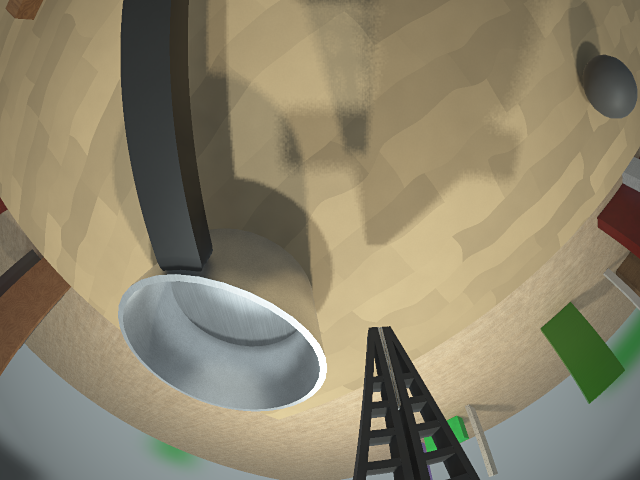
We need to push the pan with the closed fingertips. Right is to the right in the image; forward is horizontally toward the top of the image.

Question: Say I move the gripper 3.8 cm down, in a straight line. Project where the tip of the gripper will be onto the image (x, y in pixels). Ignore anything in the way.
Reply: (366, 282)

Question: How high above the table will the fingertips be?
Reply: 1.5 cm

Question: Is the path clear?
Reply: Yes.

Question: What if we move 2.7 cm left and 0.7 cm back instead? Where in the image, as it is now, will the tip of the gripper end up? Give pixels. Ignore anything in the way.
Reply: (321, 342)

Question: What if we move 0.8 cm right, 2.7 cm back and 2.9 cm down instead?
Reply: (376, 324)

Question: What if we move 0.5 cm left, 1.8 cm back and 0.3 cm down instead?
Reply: (362, 349)

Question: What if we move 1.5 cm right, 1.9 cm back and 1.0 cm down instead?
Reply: (396, 338)
